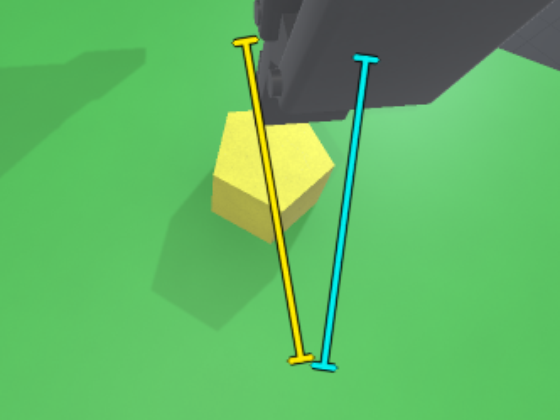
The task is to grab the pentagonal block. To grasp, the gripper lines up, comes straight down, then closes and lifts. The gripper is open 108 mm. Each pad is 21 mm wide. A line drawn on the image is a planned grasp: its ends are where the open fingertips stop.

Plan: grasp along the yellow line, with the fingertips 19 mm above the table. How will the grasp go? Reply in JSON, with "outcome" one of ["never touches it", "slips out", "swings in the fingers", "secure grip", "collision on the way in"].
{"outcome": "secure grip"}
